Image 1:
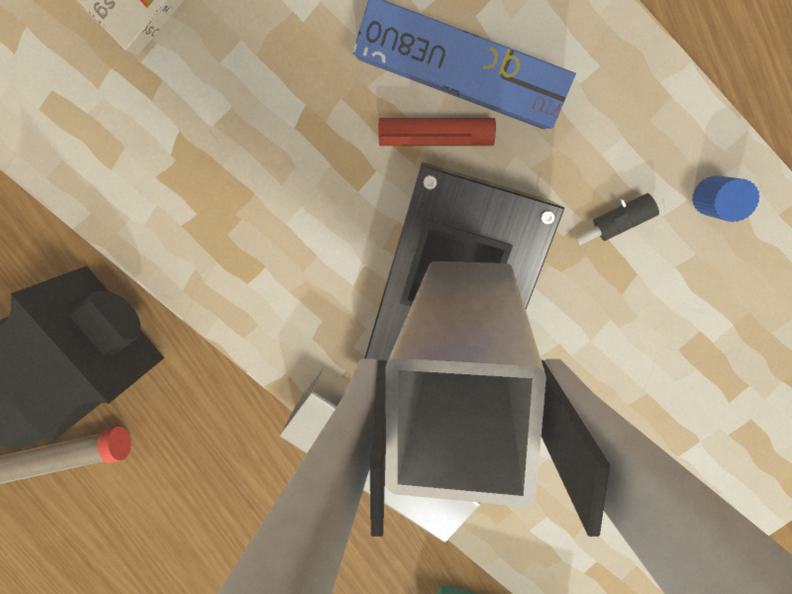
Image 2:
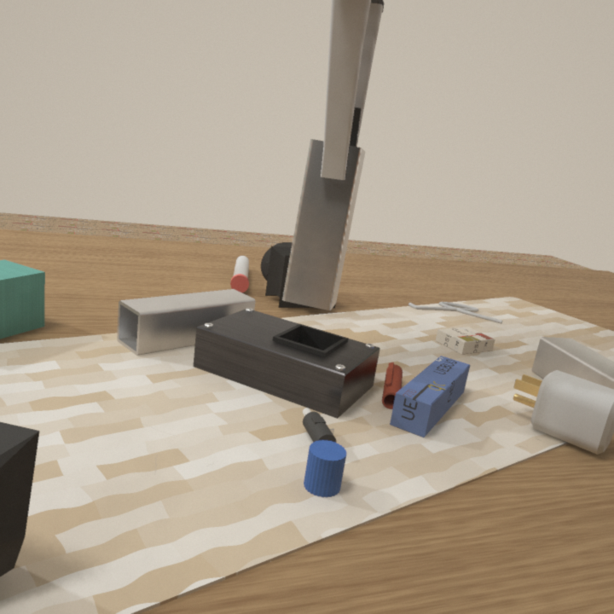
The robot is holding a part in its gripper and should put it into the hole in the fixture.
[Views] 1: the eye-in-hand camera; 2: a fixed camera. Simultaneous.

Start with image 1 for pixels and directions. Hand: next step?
Swing the part's back end 4° right and 2° farther from the camera, pivoting on its tip. Turn it 16° clockwise, as seen from its back end. Move the part 3.1 mm left and 4.7 mm closer to the camera. Then slide it straight in.
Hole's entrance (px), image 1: (455, 275)
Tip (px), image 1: (468, 302)
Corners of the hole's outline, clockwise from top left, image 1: (429, 227), (504, 250), (479, 321), (407, 299)
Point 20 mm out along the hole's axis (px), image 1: (457, 288)
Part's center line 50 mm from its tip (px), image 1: (466, 351)
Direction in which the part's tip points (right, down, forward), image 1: [0.15, -0.26, 0.95]
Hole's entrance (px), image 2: (311, 337)
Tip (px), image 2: (310, 301)
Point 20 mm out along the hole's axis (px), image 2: (316, 307)
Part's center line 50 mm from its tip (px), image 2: (324, 221)
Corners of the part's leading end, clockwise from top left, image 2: (281, 300), (291, 292), (336, 302), (330, 310)
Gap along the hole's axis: 24.6 mm
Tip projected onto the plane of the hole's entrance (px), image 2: (304, 338)
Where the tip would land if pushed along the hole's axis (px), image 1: (464, 284)
